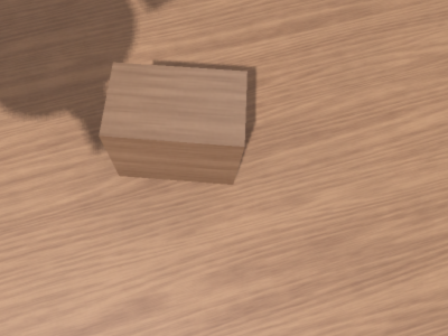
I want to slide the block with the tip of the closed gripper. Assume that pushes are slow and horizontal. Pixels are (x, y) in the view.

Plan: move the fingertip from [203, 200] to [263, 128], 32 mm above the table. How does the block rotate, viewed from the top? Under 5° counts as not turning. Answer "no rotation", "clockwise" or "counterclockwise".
counterclockwise
